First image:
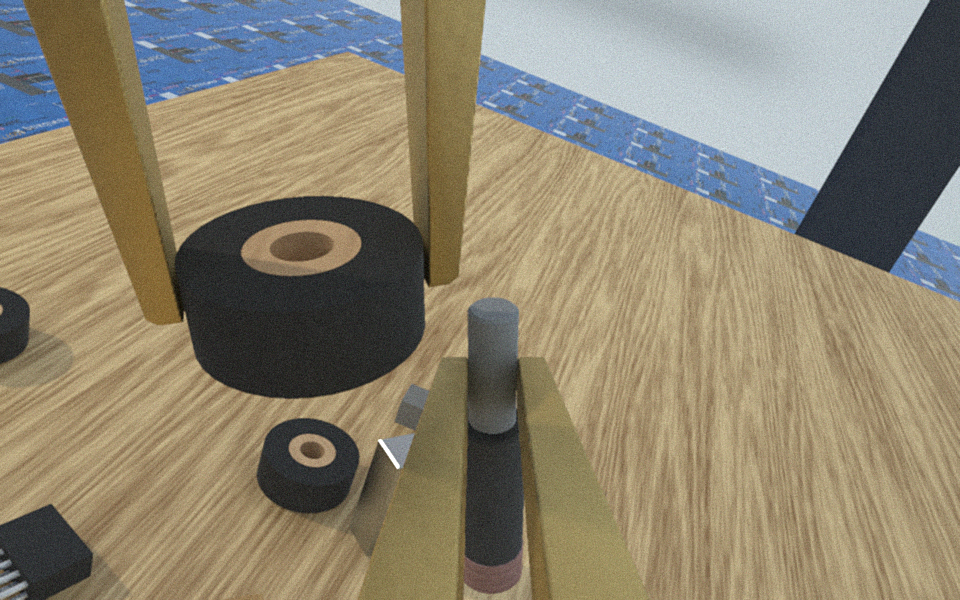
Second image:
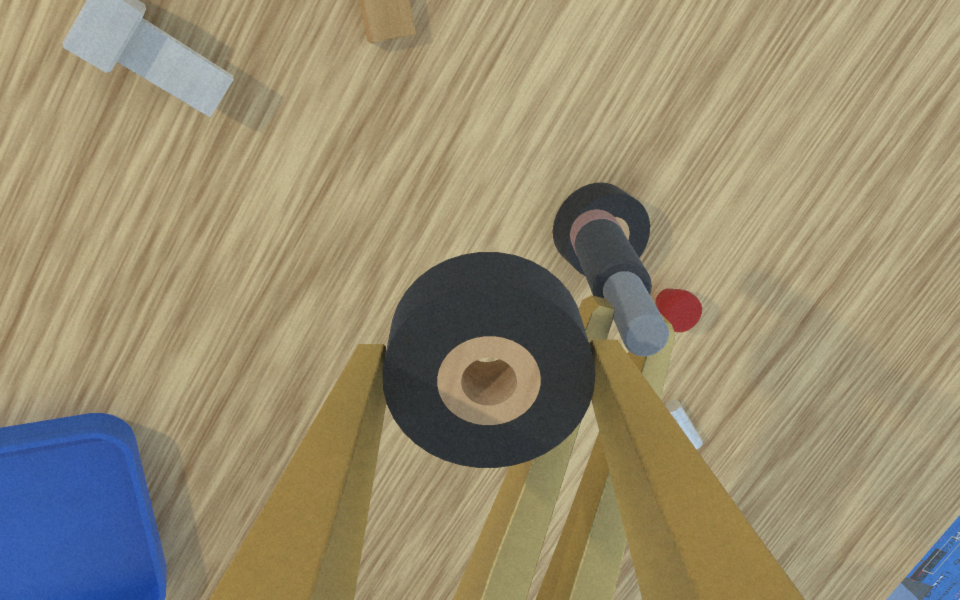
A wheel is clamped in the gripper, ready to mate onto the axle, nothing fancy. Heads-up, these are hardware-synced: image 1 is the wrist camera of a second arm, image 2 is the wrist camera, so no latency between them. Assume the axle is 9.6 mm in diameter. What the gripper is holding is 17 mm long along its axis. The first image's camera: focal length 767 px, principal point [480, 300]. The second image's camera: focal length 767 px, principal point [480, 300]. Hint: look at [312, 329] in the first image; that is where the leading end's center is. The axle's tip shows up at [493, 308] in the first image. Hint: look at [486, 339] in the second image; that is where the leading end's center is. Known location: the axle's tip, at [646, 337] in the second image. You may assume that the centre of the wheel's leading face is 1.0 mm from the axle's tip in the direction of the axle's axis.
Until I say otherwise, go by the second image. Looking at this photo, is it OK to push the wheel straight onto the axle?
Not yet. Tilt the wheel's back end 2° towards the camera, pivoting on its leading end. Shift the wheel 31.7 mm right and 9.3 mm away from the camera. Then push it straight on.
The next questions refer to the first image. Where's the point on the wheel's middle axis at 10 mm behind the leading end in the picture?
[306, 280]
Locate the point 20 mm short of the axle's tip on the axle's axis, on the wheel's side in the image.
[494, 208]
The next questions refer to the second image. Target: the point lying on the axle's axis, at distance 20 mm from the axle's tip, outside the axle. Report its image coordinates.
[669, 384]
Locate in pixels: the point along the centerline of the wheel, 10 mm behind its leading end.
[488, 364]
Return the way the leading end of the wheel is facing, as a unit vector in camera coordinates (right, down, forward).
[-0.02, -0.43, 0.90]
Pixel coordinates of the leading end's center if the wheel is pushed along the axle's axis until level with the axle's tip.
[486, 337]
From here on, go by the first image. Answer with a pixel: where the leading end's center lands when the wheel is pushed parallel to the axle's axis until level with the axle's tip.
[313, 334]
